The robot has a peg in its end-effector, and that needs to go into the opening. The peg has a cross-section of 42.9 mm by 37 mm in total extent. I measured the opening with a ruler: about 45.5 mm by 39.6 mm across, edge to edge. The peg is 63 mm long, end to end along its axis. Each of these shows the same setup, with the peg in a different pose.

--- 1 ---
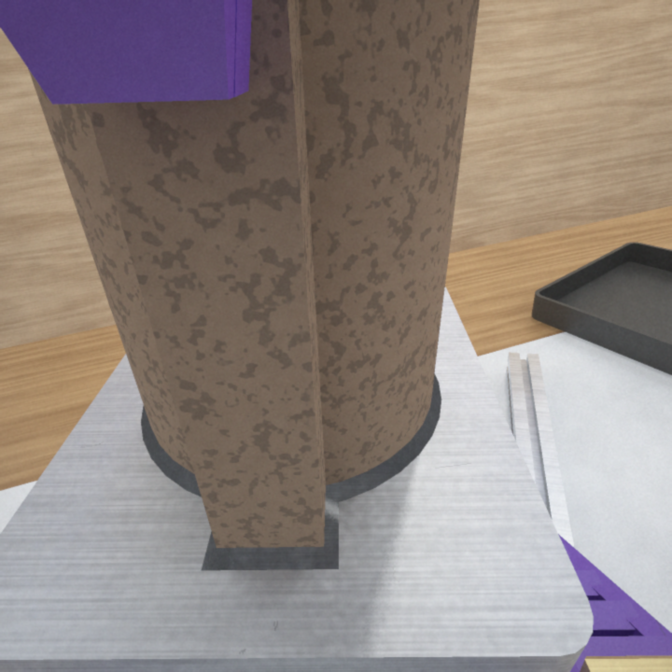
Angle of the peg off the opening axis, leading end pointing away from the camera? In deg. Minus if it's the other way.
0
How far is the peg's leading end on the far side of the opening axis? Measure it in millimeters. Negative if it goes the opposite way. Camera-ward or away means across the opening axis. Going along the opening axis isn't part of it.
0
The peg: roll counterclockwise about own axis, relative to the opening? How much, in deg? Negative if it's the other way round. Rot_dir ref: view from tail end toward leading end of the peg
0

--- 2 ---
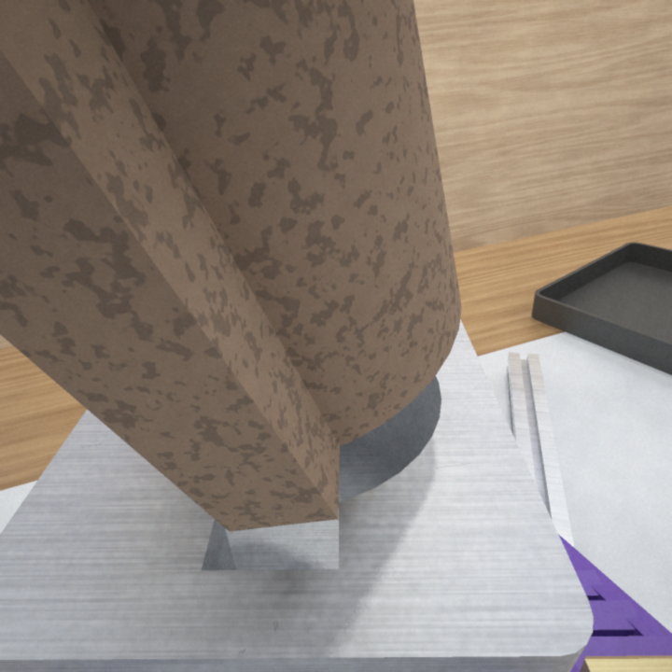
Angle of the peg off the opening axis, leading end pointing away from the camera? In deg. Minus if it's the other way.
9
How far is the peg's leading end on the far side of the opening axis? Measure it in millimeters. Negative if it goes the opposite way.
-2
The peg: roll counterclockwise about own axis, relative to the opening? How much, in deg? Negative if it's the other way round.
-3

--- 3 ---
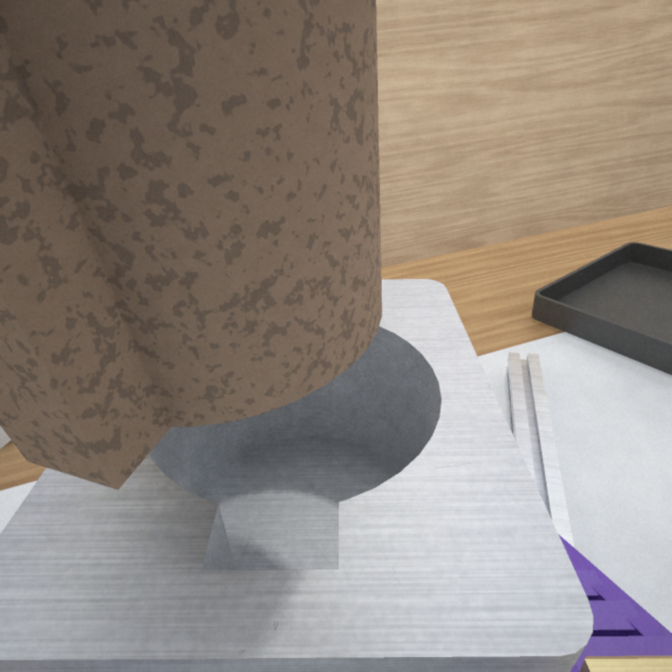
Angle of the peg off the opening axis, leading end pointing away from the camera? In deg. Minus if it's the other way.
2
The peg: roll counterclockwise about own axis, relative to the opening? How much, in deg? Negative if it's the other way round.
-20

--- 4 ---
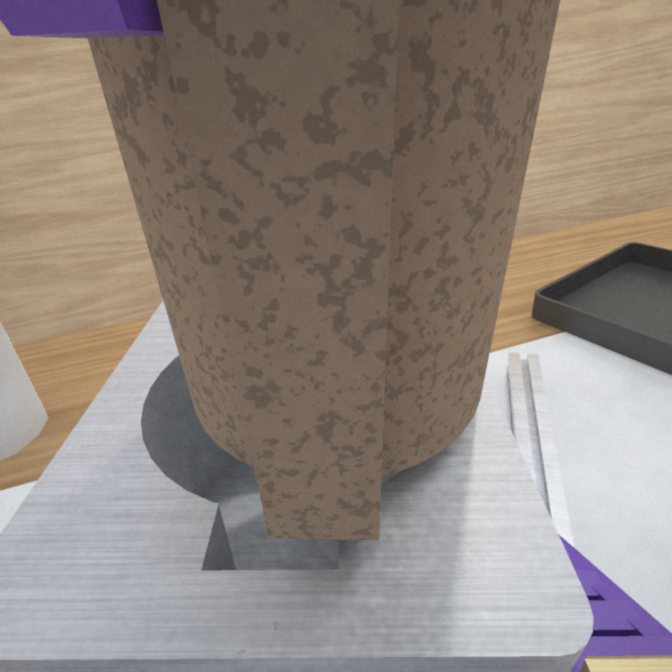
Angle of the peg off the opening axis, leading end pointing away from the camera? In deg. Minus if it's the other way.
1
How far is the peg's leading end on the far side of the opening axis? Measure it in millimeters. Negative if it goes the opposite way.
-1
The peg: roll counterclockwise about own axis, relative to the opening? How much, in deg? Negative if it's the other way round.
-3

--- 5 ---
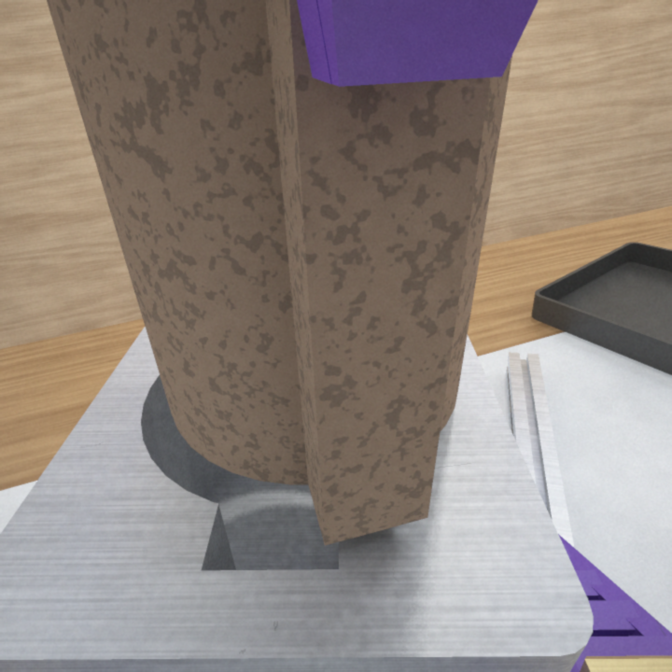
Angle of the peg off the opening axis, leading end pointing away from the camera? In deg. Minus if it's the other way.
0
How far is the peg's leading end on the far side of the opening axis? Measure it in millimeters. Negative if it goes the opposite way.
-1
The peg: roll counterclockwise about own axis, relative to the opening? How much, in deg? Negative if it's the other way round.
16

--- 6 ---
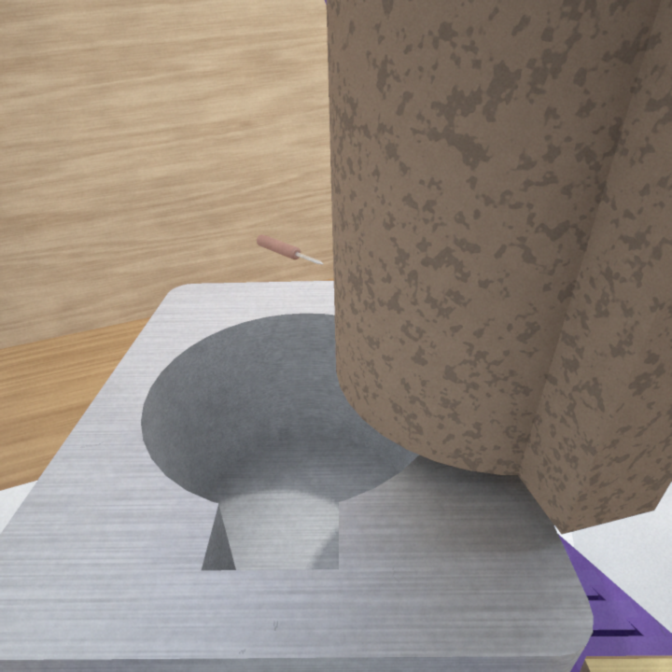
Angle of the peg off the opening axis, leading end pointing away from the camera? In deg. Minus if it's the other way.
0
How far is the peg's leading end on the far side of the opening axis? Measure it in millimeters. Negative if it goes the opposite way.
3
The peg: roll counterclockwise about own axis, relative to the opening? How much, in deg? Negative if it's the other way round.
14

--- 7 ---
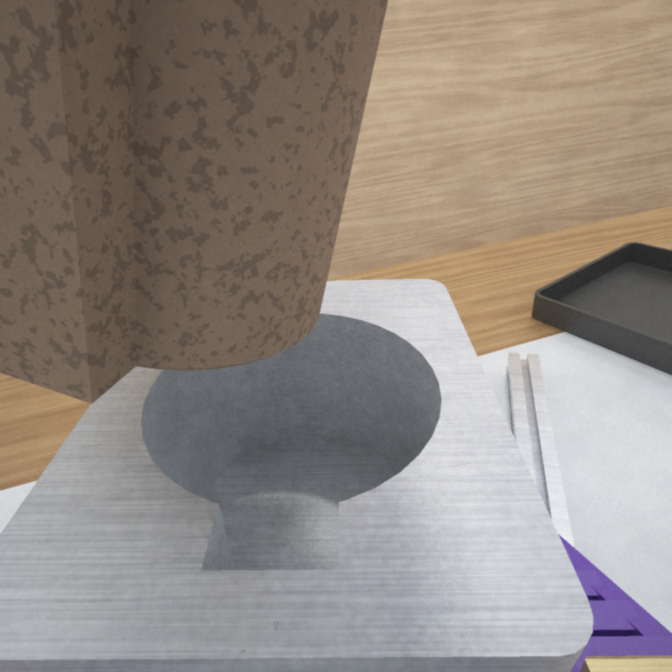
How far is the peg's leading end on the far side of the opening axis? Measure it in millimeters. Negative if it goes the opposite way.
10
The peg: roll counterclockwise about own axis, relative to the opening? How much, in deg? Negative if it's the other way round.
-13

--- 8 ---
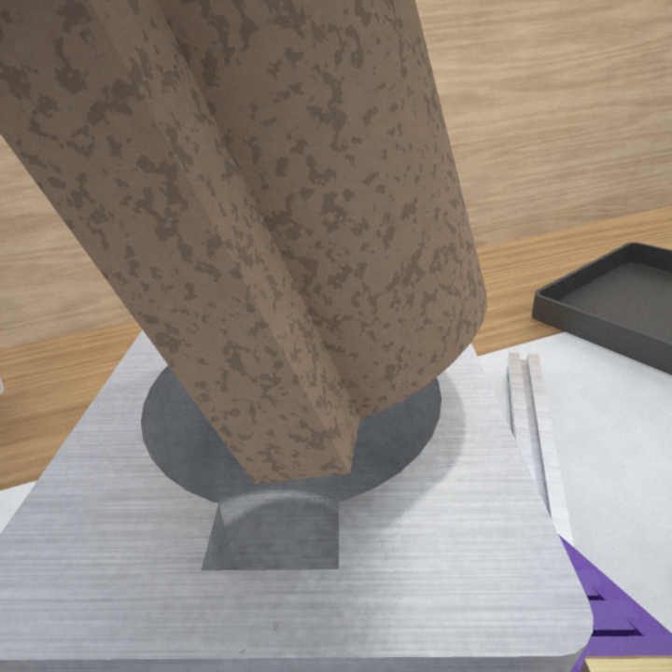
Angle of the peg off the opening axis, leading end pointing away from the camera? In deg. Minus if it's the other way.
-3
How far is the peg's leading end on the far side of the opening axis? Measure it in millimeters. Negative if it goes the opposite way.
2
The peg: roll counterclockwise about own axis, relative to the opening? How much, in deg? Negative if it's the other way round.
-10
